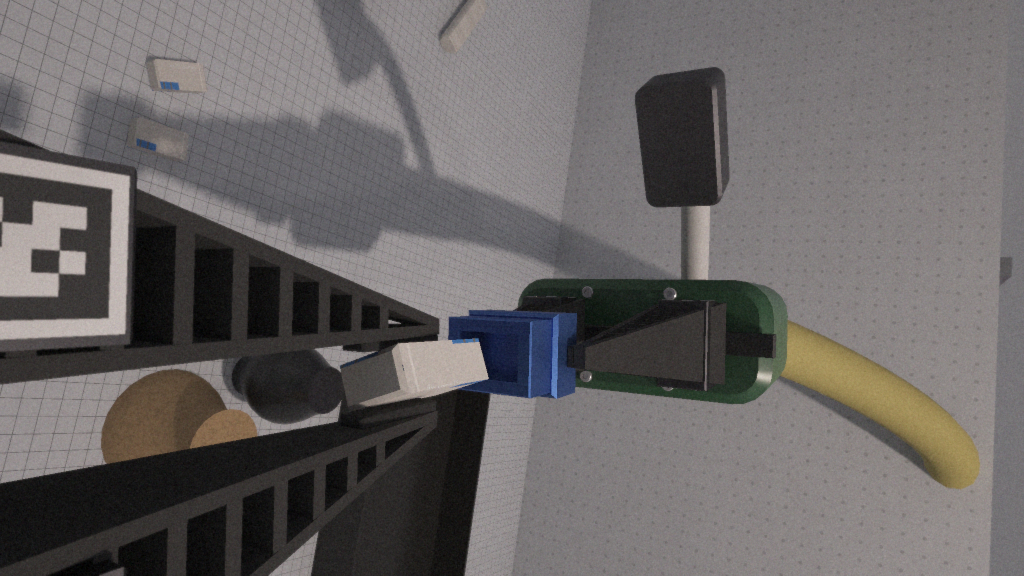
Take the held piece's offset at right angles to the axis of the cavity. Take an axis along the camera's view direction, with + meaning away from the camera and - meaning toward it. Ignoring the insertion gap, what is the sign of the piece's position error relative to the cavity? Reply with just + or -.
-
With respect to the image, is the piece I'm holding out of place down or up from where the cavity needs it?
down
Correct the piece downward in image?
No
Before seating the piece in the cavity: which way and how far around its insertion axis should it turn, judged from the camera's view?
clockwise 20°
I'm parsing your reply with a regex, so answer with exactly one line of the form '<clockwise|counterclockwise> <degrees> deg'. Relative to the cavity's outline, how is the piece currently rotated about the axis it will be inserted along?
counterclockwise 20 deg
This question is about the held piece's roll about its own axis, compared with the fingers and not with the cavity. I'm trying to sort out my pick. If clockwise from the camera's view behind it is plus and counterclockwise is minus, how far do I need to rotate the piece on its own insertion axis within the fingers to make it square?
20°
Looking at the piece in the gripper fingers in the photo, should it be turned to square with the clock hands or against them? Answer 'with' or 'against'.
with
